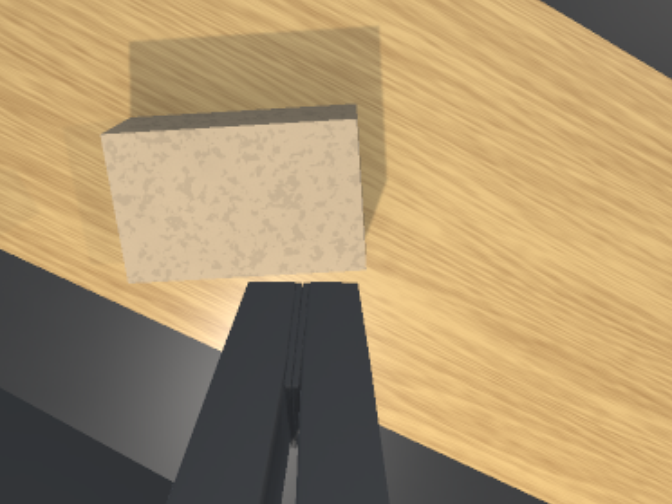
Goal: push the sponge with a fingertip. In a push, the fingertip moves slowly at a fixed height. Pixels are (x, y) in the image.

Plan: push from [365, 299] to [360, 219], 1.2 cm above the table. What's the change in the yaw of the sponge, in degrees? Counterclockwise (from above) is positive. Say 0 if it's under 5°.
17
